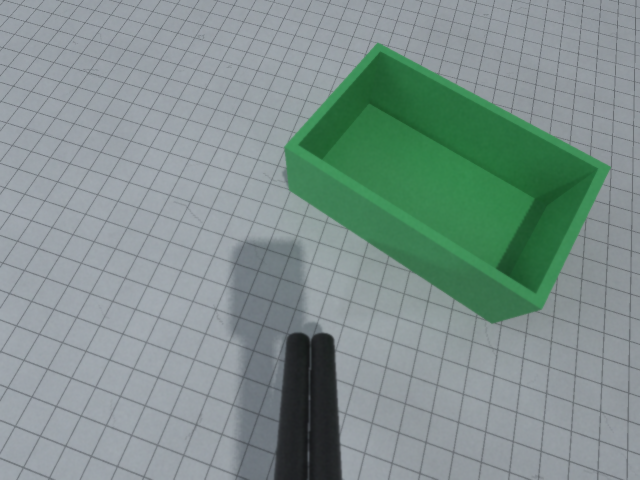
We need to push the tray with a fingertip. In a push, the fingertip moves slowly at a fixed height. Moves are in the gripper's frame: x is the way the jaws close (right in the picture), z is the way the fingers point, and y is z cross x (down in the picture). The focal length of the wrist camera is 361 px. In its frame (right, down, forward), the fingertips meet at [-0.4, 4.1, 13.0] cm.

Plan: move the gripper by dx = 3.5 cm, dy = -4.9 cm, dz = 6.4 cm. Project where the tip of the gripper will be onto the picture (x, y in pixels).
[393, 164]

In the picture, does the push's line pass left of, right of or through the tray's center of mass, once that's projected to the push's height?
Left of it

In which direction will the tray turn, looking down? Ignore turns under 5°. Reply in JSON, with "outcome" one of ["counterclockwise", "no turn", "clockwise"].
{"outcome": "clockwise"}

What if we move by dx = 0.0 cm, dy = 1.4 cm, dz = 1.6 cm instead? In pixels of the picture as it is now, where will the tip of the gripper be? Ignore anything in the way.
[310, 346]

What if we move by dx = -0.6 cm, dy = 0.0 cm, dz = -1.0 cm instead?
[291, 377]
